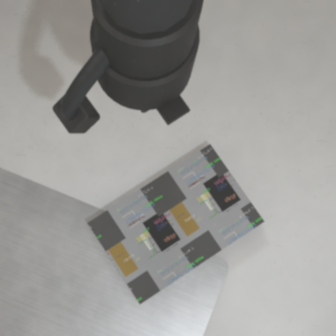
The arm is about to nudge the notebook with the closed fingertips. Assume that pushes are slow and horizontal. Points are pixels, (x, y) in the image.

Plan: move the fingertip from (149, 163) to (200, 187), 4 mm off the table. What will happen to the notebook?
It slides, and turns clockwise by about 25° (seen from above).

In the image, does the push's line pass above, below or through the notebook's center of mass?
Above it

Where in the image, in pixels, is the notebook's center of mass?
(175, 223)

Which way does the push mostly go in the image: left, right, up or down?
right
